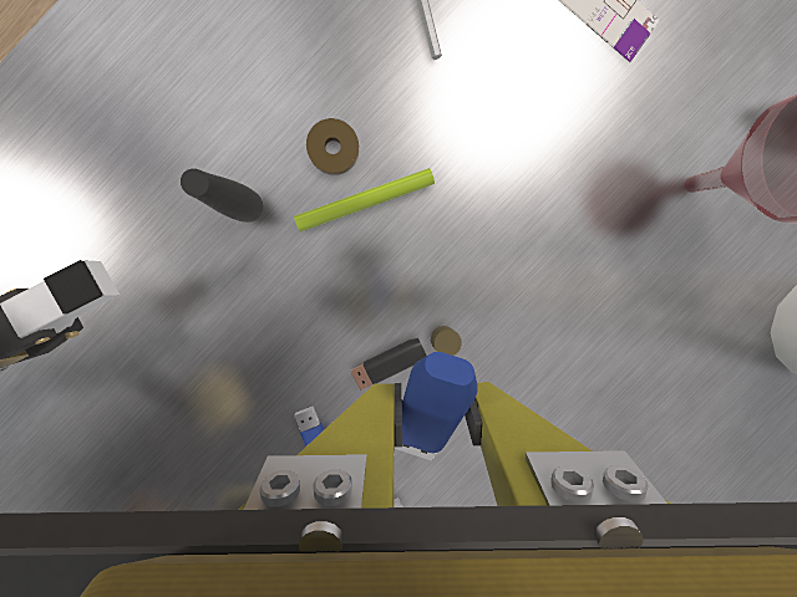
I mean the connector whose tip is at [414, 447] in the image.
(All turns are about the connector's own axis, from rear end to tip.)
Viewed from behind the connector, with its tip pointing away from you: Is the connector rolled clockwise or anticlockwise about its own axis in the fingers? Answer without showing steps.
Clockwise
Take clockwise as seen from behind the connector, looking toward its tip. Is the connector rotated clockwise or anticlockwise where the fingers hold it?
Clockwise
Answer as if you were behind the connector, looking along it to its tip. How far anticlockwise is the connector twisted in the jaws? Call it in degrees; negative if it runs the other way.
-17
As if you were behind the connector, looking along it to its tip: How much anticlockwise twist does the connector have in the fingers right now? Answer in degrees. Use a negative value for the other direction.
-17
